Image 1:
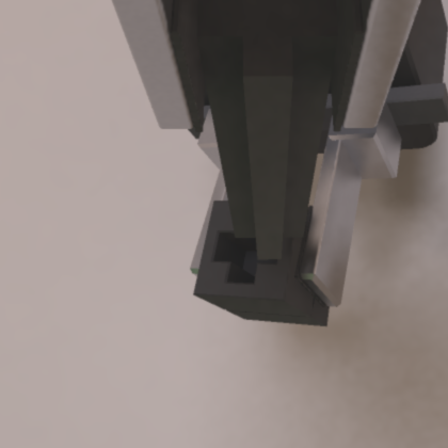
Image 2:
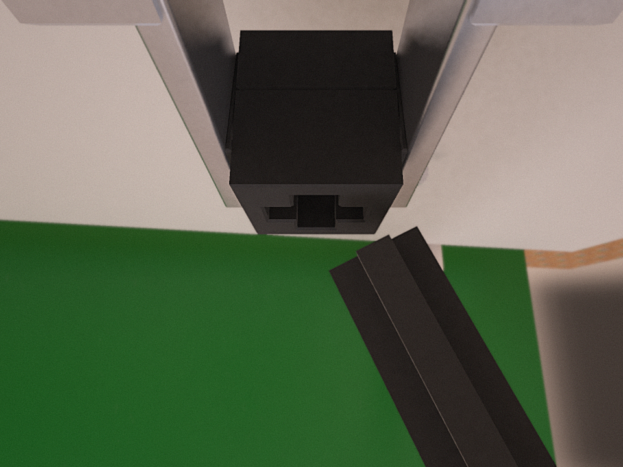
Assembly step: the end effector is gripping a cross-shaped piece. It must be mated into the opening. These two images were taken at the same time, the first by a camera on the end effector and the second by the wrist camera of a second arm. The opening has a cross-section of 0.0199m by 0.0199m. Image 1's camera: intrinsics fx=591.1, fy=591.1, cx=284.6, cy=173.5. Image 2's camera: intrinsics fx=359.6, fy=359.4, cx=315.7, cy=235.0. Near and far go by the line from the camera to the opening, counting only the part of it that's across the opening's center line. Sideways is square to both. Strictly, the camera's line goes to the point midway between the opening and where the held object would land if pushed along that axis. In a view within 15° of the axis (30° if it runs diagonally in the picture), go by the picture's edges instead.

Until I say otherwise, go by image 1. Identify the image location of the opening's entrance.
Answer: [246, 246]

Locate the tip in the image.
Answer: [269, 226]

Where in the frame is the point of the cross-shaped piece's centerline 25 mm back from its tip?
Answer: [268, 191]

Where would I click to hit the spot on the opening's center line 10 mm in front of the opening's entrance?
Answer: [228, 234]

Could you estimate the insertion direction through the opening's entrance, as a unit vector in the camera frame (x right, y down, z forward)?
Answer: [0.41, 0.42, 0.81]

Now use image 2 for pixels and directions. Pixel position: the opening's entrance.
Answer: [316, 215]

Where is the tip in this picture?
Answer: [372, 250]

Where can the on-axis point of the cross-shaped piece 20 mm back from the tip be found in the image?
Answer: [427, 353]

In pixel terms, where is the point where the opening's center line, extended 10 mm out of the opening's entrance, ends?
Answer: [316, 264]

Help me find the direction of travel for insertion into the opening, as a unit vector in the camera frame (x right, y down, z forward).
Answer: [0.00, -0.96, 0.28]

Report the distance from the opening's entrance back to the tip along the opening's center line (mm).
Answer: 8

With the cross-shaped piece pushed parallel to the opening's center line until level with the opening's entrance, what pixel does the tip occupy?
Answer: [370, 209]

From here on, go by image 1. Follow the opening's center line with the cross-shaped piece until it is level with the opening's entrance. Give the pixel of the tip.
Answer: [281, 236]

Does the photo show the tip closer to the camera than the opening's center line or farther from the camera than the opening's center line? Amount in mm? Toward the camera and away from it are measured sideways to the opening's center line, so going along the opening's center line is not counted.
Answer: 7 mm closer

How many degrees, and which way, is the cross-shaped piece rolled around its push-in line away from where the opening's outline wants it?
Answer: 10° counterclockwise.

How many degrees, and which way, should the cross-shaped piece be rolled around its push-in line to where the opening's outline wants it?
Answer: 10° clockwise.

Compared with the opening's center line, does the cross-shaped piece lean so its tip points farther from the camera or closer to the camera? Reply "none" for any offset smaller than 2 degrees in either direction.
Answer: farther
